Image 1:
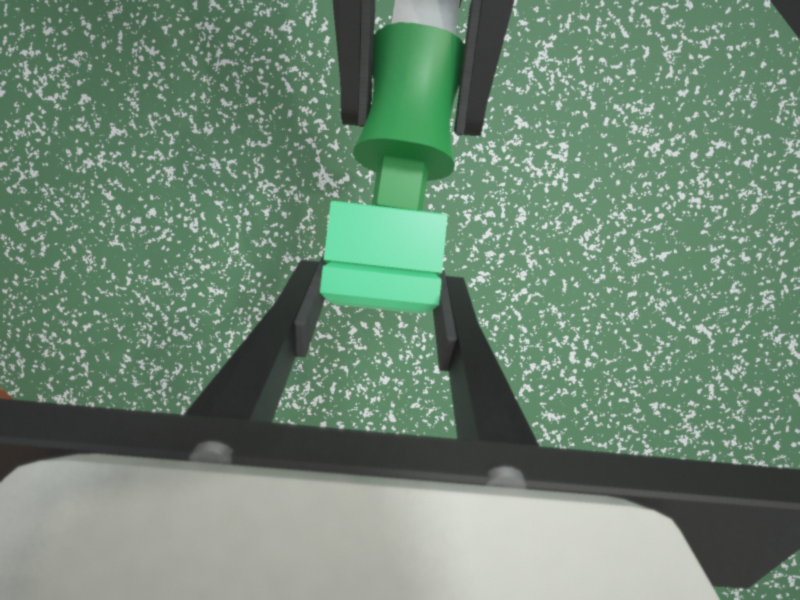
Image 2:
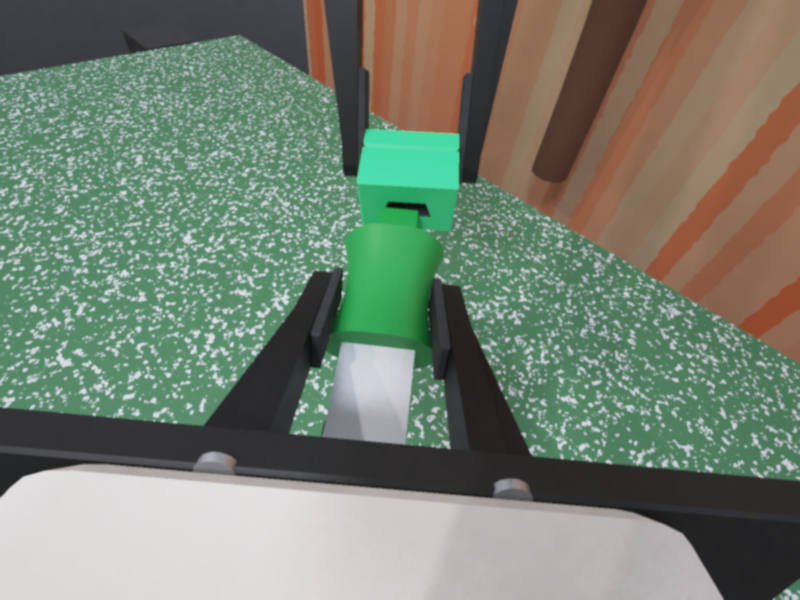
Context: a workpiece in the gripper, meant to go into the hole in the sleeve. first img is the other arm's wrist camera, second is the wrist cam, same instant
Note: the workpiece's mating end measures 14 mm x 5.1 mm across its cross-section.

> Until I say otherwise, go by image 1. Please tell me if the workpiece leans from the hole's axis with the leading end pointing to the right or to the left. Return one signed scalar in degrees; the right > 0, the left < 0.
-2

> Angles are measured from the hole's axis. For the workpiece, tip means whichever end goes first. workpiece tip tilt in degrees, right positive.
-2

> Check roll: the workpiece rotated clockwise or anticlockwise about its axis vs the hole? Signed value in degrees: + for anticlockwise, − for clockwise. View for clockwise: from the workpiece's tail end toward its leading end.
-1

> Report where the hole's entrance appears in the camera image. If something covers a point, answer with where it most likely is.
(388, 218)

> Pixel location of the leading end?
(396, 210)

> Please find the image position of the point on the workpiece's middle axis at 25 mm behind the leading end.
(409, 121)

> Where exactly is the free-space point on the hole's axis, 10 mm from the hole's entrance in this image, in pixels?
(392, 181)

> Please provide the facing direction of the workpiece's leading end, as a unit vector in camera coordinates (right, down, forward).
[-0.14, 0.99, -0.08]

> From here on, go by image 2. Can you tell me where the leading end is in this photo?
(399, 214)

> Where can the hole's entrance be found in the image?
(406, 209)

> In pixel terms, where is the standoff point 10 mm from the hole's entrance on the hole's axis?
(404, 235)

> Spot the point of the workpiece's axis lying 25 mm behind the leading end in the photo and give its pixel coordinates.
(388, 286)

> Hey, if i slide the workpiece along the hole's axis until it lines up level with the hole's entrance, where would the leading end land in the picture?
(400, 208)

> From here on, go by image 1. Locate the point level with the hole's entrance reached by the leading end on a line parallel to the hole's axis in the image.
(395, 218)

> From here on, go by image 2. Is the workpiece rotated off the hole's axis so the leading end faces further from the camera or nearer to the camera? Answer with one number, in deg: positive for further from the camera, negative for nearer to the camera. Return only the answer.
0

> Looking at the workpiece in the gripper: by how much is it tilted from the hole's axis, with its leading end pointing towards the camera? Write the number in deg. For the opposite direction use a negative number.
0

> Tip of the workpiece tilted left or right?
Right

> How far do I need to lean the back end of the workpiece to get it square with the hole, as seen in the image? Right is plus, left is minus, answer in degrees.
2°
